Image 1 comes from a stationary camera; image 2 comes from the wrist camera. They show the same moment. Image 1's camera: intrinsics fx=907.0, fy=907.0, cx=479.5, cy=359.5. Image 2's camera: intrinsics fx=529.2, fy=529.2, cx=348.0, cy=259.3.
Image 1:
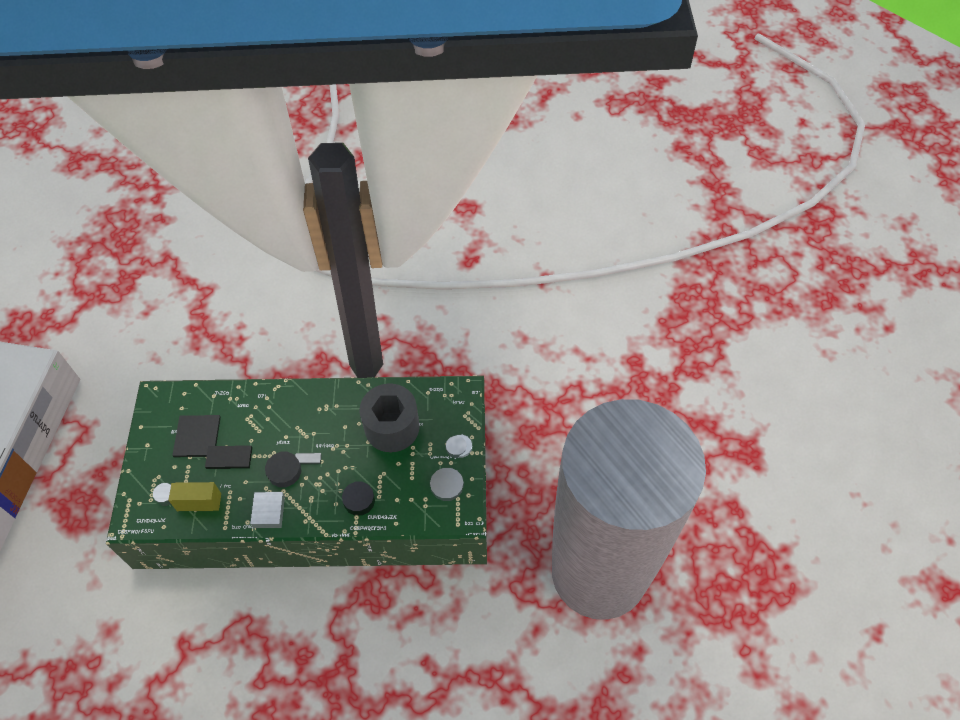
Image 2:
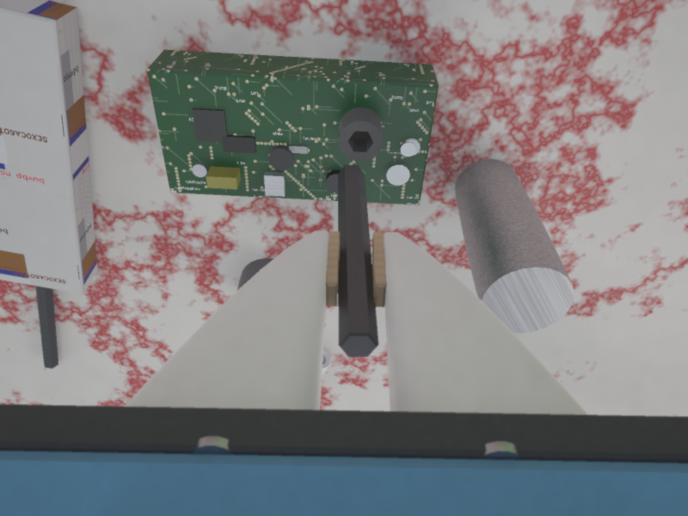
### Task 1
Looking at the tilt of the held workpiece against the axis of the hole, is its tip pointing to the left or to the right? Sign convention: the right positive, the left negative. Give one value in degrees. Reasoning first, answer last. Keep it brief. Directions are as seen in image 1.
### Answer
Tip at [366, 366]
50 mm back along its center line: [338, 203]
If it were straight, that would be at [329, 207]
The difference has a component of 10.4 px to the right
At about 6.23 px/mm, that's 10.4 / 6.23 = 1.7 mm
Its tail end leans asin(1.7 / 50) = 2° that way, so its tip points to the left
Final answer: -2
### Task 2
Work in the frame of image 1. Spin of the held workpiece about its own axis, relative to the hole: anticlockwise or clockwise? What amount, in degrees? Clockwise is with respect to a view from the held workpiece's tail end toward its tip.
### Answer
Anticlockwise, 2°
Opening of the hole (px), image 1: [388, 408]
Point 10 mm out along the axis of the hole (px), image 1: [383, 386]
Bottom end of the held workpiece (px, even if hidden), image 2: [351, 174]
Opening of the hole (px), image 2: [360, 141]
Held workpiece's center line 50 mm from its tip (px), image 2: [356, 304]
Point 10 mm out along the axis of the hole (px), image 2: [360, 158]
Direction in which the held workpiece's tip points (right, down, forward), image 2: [-0.02, -0.62, 0.79]
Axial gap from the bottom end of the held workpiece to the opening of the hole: 18.7 mm
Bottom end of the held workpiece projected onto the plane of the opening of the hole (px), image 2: [351, 141]
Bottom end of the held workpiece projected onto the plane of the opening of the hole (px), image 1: [376, 408]
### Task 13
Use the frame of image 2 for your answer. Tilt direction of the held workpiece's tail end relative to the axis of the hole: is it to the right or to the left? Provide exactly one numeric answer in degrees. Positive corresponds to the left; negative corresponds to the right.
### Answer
-2
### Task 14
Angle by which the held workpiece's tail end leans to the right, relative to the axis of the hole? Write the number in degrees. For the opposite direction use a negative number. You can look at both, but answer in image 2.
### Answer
2
